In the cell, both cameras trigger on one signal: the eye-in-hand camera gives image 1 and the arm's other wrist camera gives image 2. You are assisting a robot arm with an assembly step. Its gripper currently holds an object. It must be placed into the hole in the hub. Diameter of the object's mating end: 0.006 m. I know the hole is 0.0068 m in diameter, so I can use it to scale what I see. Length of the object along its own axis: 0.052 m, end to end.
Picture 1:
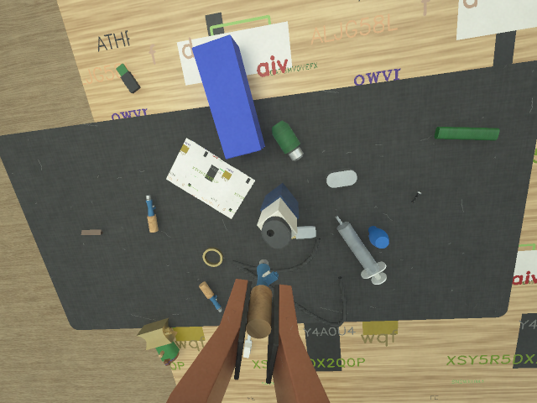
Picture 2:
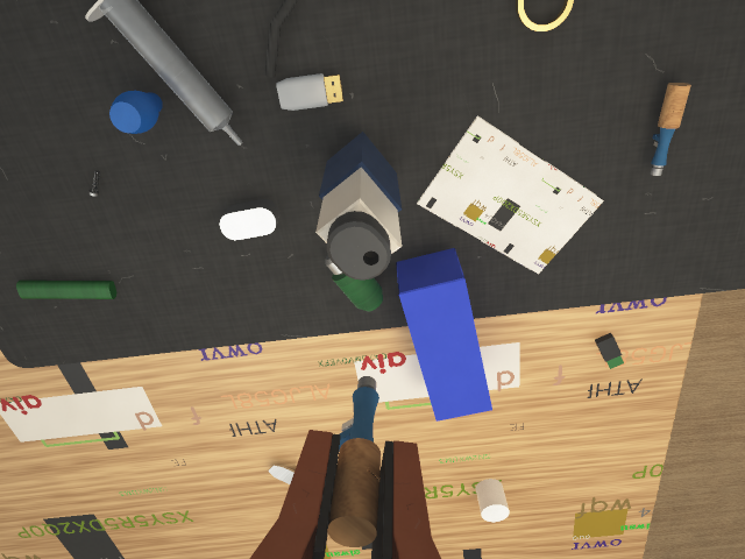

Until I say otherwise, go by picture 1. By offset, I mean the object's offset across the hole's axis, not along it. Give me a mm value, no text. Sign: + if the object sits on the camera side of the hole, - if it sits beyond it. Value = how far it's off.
9
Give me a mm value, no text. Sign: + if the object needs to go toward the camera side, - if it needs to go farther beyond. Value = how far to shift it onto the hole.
-9
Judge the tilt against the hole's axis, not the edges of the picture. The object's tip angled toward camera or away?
toward
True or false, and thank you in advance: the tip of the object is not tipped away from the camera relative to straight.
True
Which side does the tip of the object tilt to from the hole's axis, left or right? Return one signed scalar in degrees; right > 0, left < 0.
-4
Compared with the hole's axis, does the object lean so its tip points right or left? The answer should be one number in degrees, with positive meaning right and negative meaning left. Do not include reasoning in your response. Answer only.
-4
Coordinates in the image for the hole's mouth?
(270, 233)
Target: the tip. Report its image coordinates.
(263, 263)
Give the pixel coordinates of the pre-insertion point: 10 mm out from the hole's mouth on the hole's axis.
(269, 237)
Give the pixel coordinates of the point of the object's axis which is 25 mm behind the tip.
(261, 289)
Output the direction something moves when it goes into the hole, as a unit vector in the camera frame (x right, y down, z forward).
[0.09, -0.29, 0.95]
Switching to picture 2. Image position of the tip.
(367, 382)
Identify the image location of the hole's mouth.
(371, 258)
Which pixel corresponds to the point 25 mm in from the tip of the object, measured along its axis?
(361, 442)
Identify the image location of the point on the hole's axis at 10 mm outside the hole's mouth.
(371, 269)
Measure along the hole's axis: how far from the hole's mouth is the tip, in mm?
67 mm
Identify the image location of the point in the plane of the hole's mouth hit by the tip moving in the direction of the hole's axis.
(367, 277)
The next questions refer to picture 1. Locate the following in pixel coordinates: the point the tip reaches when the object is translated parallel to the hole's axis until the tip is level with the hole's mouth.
(272, 223)
